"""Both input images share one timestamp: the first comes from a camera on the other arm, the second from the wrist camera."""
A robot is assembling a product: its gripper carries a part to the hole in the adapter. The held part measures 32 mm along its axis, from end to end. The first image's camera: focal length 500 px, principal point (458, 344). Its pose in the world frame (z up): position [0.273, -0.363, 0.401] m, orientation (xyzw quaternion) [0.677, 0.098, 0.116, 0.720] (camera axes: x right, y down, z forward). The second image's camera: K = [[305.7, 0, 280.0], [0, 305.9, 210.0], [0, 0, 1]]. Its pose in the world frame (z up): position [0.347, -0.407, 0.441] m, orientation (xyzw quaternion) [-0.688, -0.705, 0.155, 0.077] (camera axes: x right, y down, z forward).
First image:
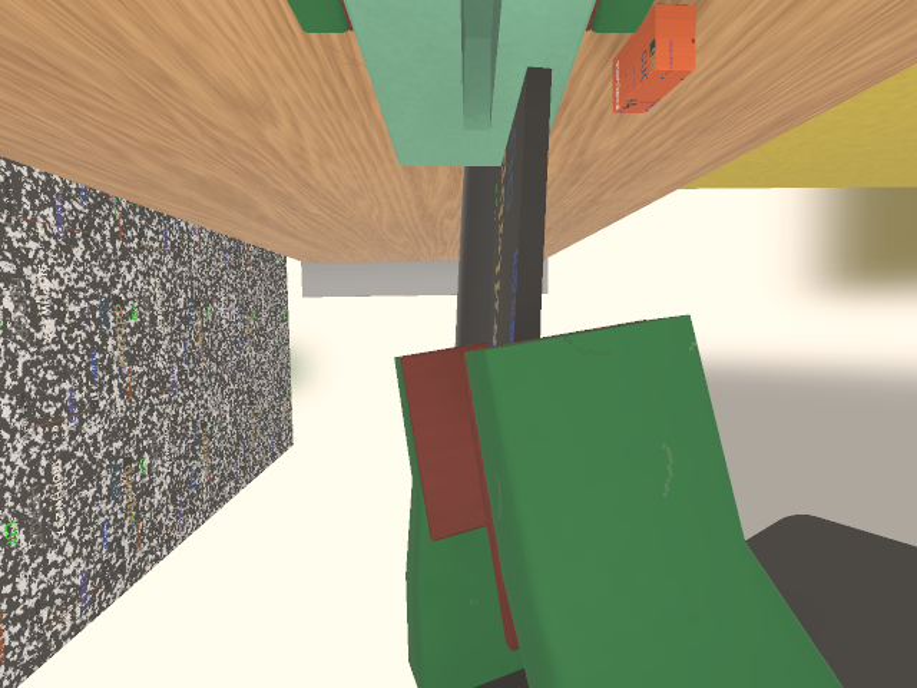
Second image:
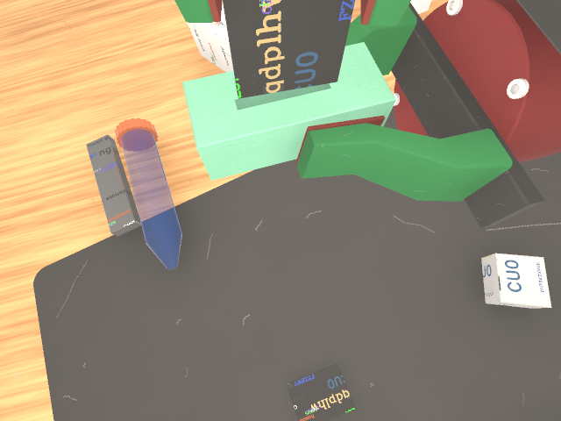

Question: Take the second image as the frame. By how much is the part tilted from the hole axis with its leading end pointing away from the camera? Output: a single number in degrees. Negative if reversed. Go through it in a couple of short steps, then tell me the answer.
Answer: If it were straight, the part would be seen about 44° from end-on
It's seen about 47° from end-on
Its tail end leans 47 - 44 = 3° farther from the camera, so its leading end points closer to the camera
Final answer: -3
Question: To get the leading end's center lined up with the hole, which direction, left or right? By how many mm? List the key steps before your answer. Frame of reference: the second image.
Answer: Leading end at (287, 87), hole at (283, 93)
Gap along the axis ≈ 6.6 mm
Pushed straight in, it lands at (287, 106)
Its miss has a component of 4.3 px right
Scale that way ≈ 3.85 px/mm
Offset = 4.3 / 3.85 = 1.1 mm
Final answer: 1.1 mm left
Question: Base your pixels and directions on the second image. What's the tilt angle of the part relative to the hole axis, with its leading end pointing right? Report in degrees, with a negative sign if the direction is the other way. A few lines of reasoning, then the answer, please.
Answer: Leading end at (287, 87)
10 mm back along its center line: (289, 49)
If it were straight, that would be at (288, 51)
The difference has a component of 0.7 px right
At about 4.82 px/mm, that's 0.7 / 4.82 = 0.1 mm
Its tail end leans asin(0.1 / 10) = 1° that way, so its leading end points left
Final answer: -1
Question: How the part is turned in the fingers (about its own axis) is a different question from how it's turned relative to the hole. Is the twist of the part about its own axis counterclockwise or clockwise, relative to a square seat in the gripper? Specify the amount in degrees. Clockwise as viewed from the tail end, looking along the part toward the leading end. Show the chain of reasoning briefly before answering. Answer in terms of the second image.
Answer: Across its leading end, its midline runs from (237, 96) to (335, 79)
Square in the fingers, that would run from (237, 86) to (338, 89)
So it's rolled about 15° counterclockwise
Final answer: 15 deg counterclockwise
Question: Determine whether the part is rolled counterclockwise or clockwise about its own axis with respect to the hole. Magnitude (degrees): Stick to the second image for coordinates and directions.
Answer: 3 deg clockwise
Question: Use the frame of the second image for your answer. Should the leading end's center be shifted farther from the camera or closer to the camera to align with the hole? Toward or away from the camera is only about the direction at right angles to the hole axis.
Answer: farther
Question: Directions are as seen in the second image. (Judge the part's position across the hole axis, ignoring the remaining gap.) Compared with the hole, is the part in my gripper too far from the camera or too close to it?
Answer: It's too close to the camera.
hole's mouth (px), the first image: (478, 75)
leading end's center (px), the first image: (518, 135)
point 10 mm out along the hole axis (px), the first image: (477, 166)
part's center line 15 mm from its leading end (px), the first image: (511, 272)
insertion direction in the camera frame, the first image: [0.01, -1.00, 0.04]
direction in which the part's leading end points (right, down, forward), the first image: [0.06, -1.00, 0.07]
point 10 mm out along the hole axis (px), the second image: (283, 62)
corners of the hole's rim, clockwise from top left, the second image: (234, 99), (326, 78), (331, 88), (237, 110)
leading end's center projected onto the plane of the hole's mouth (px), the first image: (519, 76)
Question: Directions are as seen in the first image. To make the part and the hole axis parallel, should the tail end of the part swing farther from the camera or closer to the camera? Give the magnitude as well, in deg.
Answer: 2 deg farther
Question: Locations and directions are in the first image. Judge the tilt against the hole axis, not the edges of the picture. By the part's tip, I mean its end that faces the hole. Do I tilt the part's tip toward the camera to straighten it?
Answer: Yes.
